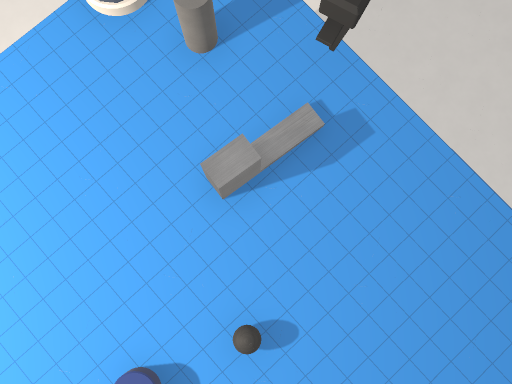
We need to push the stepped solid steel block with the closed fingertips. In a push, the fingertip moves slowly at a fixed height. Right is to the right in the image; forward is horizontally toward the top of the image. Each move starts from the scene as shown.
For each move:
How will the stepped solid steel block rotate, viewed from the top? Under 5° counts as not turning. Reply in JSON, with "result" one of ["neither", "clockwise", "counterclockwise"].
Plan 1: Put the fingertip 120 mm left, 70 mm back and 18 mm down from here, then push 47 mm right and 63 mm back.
{"result": "clockwise"}
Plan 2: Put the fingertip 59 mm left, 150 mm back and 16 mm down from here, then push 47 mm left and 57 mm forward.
{"result": "counterclockwise"}
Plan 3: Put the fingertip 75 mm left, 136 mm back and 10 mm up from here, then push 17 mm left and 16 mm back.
{"result": "clockwise"}
